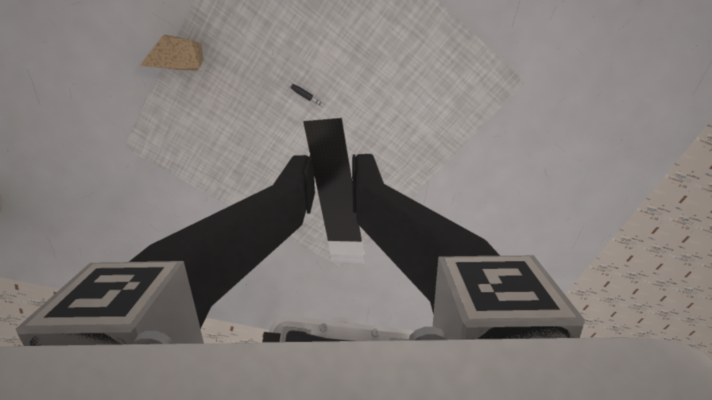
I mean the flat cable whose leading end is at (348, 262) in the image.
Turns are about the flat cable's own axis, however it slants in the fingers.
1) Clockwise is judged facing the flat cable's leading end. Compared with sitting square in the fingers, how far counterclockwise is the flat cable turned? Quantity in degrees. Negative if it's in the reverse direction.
16
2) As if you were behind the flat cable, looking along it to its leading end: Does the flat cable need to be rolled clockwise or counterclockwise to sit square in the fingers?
counterclockwise
